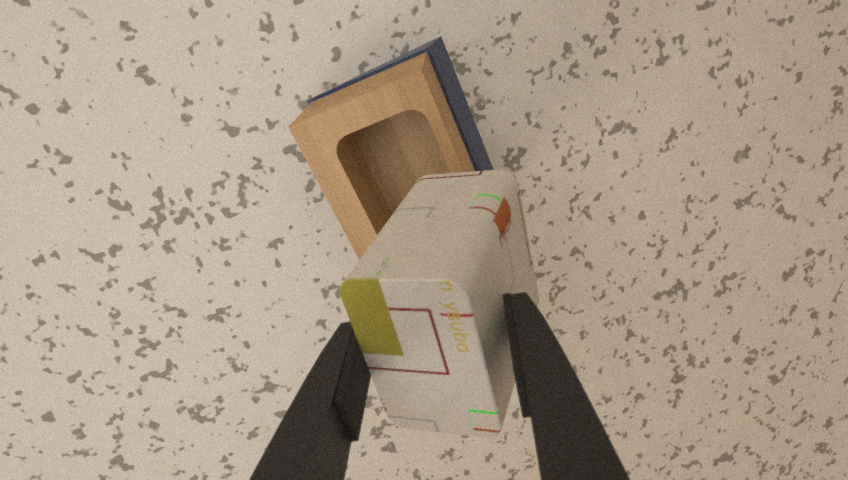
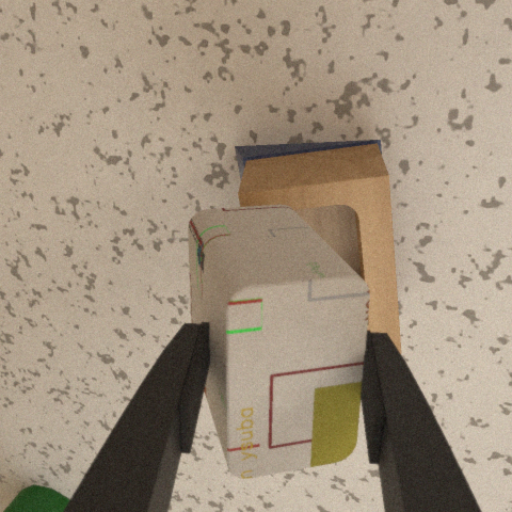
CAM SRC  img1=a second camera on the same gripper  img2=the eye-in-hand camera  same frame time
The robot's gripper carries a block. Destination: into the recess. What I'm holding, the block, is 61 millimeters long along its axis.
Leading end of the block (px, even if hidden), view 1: (478,244)
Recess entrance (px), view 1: (406,190)
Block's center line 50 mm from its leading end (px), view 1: (434,337)
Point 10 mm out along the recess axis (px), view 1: (404,199)
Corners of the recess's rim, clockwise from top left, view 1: (329,141), (421,103), (477,235), (392,265)
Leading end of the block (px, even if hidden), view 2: (243,286)
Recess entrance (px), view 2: (315,277)
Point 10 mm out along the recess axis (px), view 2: (315,289)
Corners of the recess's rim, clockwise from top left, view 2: (255,214), (357,202), (370,334), (277,343)
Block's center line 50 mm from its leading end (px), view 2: (285,361)
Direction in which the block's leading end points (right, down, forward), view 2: [-0.27, -0.37, 0.89]
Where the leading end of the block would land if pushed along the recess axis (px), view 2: (250,244)
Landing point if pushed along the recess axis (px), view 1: (475,207)

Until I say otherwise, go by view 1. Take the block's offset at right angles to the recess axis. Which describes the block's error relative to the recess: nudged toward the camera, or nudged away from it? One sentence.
It's nudged away from the camera.

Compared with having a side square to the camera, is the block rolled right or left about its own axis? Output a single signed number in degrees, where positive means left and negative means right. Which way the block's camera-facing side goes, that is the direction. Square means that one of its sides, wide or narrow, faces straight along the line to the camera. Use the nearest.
32

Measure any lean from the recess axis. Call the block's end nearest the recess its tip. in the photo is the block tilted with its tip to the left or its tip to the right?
right

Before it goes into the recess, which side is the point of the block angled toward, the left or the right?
It's angled toward the right.

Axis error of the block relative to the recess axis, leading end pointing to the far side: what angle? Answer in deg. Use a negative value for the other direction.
-9

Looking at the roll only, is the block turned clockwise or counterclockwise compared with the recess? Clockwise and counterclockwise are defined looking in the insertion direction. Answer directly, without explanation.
Clockwise

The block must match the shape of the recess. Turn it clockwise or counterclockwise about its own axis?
Counterclockwise

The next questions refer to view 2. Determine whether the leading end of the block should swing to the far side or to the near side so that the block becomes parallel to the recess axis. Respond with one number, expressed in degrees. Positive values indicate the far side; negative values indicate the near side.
-5

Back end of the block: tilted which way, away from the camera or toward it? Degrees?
Toward the camera, 5°
